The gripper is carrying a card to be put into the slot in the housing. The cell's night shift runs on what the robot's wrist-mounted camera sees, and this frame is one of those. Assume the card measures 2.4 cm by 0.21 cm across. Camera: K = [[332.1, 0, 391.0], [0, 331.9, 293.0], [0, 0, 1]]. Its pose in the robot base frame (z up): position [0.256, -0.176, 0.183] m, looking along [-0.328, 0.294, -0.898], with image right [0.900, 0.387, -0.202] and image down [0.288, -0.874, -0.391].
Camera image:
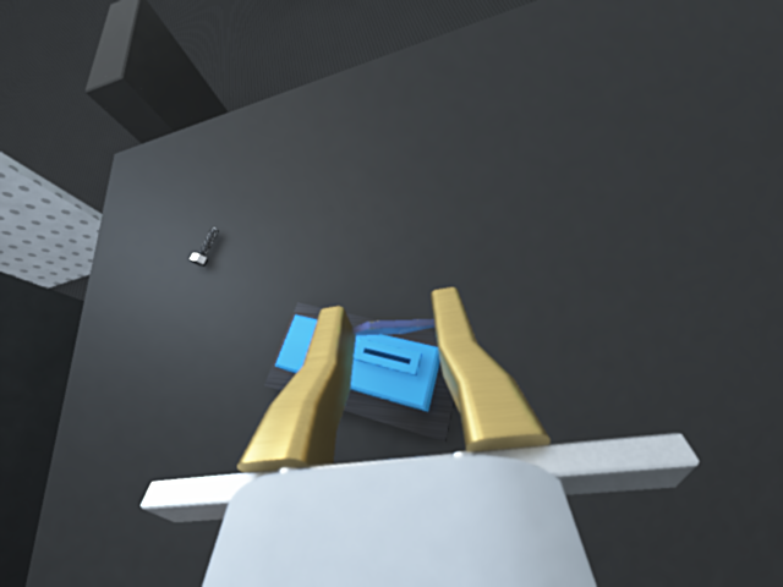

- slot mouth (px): (386, 355)
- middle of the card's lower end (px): (374, 332)
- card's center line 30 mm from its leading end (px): (403, 324)
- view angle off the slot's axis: 18 deg
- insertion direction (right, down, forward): [0.20, 0.39, 0.90]
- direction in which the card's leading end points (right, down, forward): [-0.35, 0.19, 0.92]
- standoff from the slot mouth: 34.7 mm
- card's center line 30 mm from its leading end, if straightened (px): (351, 305)
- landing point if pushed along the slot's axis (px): (391, 352)
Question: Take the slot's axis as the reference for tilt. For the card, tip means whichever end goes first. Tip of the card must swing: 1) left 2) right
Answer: 2
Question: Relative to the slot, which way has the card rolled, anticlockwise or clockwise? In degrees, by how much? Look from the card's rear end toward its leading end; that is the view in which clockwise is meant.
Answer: anticlockwise, 21 deg
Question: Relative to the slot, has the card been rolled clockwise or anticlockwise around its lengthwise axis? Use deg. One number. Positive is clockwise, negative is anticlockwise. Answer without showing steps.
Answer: -21
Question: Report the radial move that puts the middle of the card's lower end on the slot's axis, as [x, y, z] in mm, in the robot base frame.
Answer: [-1.9, -2.5, 0.0]
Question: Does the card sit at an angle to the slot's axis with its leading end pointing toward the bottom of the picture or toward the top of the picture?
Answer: up
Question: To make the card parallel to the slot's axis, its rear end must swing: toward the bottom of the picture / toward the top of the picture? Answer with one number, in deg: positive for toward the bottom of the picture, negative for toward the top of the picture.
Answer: -11
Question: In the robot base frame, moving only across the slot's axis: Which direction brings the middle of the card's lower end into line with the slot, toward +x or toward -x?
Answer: -x
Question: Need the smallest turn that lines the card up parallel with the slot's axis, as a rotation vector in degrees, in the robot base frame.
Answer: [2, -34, 0]
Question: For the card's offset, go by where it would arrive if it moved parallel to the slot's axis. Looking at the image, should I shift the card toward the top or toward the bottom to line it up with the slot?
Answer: Shift it toward the bottom of the image.
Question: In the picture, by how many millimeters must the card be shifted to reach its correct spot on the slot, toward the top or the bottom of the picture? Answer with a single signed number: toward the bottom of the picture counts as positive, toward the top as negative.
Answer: +1.6 mm
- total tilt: 34 deg
